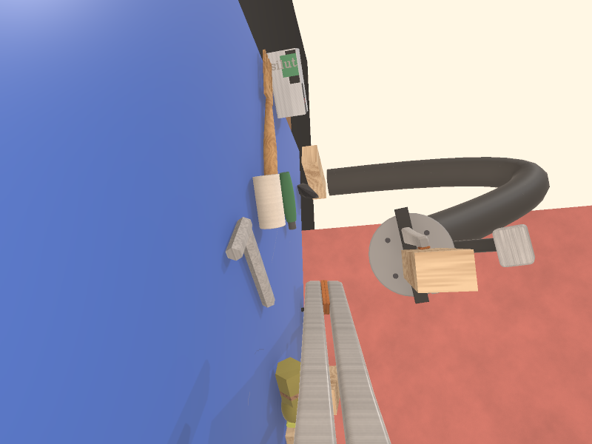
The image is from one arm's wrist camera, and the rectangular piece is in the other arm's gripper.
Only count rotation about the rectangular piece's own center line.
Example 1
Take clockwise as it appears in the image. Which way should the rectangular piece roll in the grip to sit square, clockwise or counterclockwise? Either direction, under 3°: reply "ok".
counterclockwise
